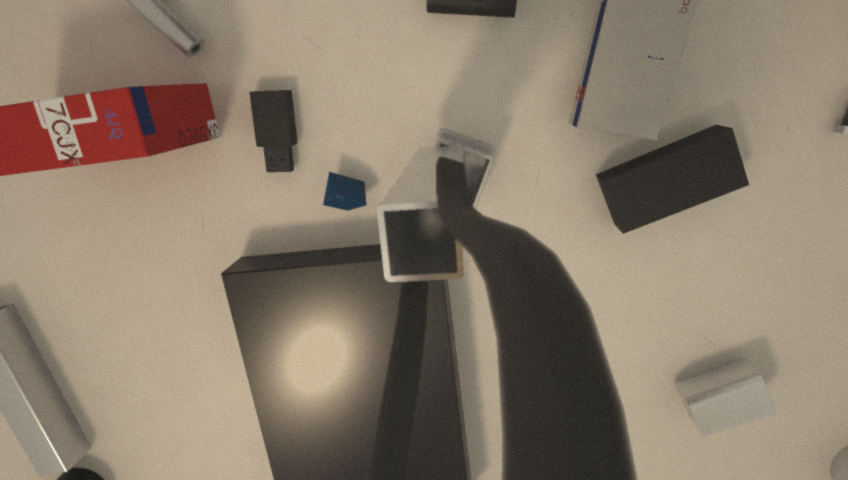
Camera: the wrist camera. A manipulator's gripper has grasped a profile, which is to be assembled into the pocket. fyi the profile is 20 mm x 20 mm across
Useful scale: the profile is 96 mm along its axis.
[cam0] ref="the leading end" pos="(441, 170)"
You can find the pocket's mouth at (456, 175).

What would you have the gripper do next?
Turn the profile 23 degrees clockwise, as seen from its back end. Shift the profile 6 mm right and 2 mm down in the image. Then slide it straight in.
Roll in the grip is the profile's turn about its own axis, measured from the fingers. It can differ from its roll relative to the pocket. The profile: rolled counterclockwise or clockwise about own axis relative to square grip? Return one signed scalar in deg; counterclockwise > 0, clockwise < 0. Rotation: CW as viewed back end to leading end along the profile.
24
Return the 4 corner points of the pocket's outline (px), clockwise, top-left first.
(440, 142), (490, 159), (472, 207), (424, 191)
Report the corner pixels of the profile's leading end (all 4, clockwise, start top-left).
(416, 148), (464, 145), (467, 192), (420, 195)
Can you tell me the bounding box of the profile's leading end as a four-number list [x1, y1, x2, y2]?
[416, 145, 467, 195]
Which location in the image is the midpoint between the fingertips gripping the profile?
(432, 210)
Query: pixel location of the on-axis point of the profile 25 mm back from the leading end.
(438, 182)
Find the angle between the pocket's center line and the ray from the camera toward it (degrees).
11
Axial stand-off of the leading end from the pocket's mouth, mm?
Hard to tell from nearly end-on: roughly 0 to 17 mm. A look from the side would help.
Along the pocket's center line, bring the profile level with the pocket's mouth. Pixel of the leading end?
(441, 170)
